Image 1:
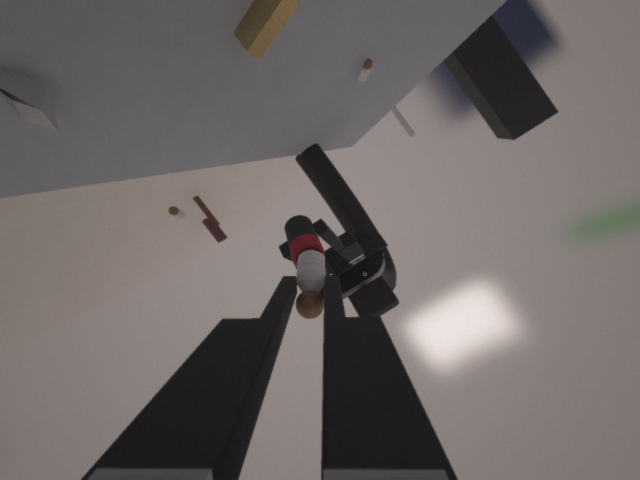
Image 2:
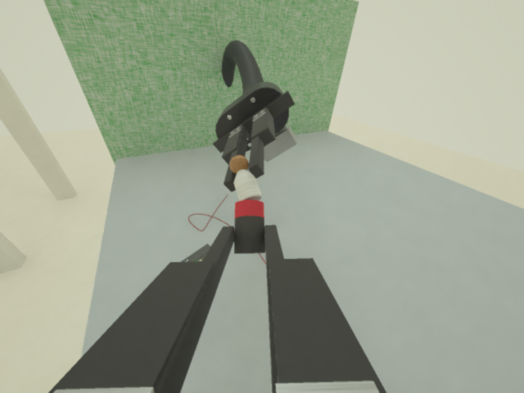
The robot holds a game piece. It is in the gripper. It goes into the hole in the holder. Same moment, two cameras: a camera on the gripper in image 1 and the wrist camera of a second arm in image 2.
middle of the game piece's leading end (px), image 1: [311, 258]
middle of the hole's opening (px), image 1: [309, 257]
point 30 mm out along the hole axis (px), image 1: [322, 295]
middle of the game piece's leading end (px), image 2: [251, 200]
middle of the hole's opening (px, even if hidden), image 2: [249, 204]
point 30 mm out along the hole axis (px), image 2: [249, 165]
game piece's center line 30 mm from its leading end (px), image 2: [239, 165]
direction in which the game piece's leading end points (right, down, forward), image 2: [0.32, 0.90, -0.31]
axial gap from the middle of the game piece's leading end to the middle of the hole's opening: 2.6 mm
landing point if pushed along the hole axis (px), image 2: [251, 204]
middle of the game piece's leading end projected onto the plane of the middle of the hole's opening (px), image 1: [310, 255]
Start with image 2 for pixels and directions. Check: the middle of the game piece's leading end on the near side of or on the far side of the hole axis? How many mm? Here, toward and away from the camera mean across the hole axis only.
far side, 0.6 mm
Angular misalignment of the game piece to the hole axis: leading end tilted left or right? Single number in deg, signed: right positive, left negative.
17
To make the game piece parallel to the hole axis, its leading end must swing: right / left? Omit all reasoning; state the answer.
left
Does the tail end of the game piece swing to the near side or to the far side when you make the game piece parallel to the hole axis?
near side
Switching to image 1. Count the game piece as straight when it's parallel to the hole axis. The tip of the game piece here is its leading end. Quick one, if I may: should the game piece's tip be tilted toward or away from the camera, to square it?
Away
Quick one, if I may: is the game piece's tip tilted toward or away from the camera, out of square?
Toward
